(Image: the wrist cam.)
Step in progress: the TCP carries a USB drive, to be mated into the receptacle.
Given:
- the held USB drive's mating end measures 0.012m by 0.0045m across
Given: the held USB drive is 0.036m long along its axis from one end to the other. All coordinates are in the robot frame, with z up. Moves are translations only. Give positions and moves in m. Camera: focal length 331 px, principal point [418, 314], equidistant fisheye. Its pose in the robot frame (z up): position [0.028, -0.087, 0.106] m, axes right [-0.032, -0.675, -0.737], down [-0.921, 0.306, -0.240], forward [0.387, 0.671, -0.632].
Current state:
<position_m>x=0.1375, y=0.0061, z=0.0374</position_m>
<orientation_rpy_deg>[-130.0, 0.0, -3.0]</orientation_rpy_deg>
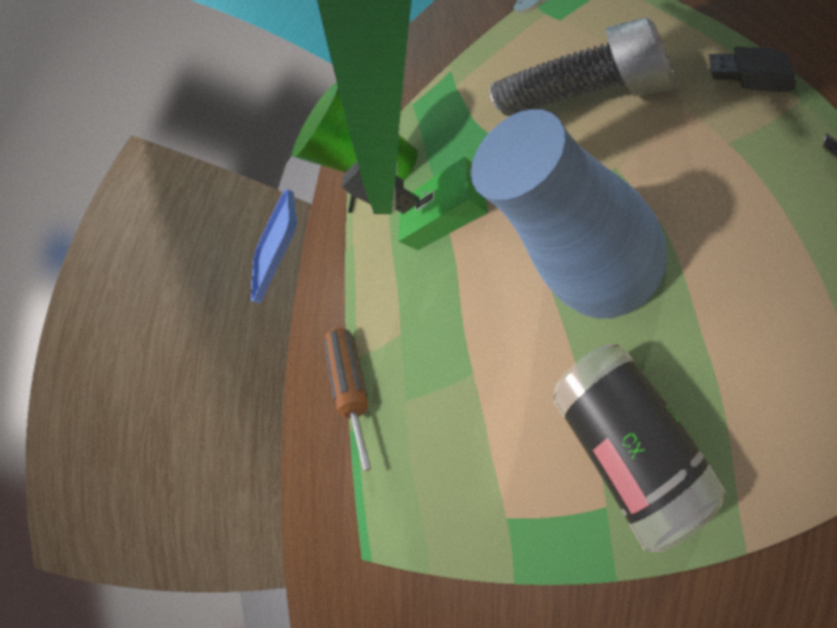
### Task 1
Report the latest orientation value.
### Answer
[-130.0, 0.0, -3.0]
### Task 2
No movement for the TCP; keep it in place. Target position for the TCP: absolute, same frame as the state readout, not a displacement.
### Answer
x=0.1375, y=0.0061, z=0.0374
